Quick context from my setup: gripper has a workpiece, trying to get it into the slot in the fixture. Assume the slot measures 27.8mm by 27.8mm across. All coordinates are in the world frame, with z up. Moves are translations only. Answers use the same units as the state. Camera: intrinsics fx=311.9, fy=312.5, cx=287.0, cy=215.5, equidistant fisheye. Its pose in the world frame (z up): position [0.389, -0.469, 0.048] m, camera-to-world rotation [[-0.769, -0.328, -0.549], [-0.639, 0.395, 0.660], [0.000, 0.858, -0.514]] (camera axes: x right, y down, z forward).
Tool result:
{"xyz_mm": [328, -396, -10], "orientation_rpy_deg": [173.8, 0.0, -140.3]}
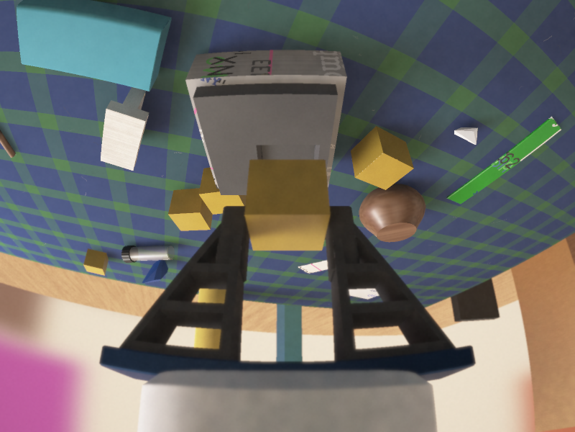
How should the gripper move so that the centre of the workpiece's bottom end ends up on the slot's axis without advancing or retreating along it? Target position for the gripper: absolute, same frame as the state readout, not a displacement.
[307, -371, -10]
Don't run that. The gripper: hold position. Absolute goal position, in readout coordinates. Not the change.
[328, -396, -10]
